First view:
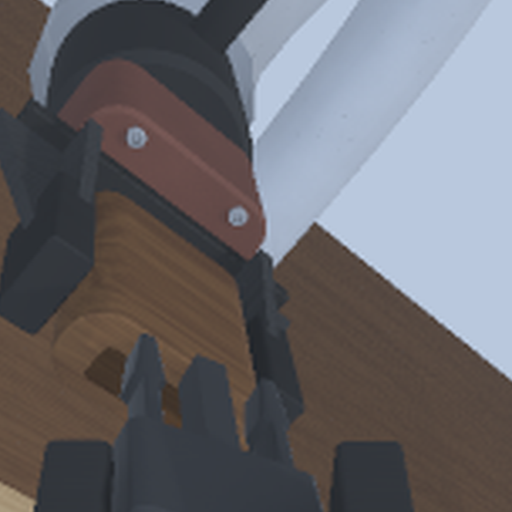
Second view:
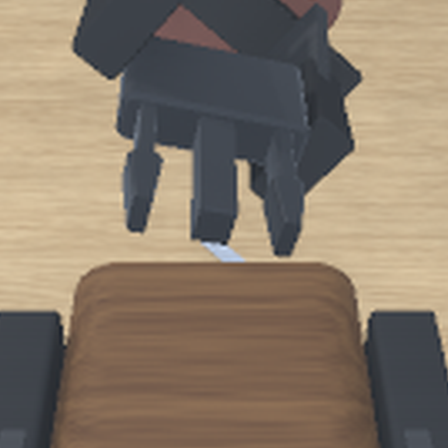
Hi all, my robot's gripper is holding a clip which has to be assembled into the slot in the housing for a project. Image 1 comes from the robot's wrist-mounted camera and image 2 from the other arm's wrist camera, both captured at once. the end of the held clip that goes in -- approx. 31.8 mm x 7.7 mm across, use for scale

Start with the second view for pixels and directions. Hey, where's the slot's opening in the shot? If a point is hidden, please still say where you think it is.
(209, 307)
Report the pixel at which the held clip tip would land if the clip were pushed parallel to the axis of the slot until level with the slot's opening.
(214, 250)
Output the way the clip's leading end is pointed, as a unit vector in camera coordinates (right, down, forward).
[0.01, 0.71, -0.70]
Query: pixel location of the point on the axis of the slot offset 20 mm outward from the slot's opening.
(210, 232)
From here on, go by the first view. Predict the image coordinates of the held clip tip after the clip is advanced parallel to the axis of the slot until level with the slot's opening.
(199, 356)
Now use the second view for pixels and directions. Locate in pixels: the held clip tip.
(214, 227)
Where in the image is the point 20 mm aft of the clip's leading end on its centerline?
(213, 156)
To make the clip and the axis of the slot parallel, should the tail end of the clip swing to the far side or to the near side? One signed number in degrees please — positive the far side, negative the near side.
+1
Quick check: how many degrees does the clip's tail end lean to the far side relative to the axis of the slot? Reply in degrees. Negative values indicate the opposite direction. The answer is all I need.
-1
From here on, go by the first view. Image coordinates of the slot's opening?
(160, 401)
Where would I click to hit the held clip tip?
(201, 373)
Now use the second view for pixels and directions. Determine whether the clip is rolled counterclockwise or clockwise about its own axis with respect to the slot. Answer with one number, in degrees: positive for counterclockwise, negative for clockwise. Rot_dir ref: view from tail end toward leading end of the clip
+13
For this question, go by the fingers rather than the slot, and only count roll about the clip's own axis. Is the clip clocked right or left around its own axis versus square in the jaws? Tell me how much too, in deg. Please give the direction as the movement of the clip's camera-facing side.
Left, 28°
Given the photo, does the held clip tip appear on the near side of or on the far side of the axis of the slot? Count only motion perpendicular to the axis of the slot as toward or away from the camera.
Near side
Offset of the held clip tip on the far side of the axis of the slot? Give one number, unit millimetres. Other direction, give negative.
-13.1
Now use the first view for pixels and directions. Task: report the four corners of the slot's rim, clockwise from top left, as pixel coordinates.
(108, 344), (236, 426), (208, 453), (80, 375)
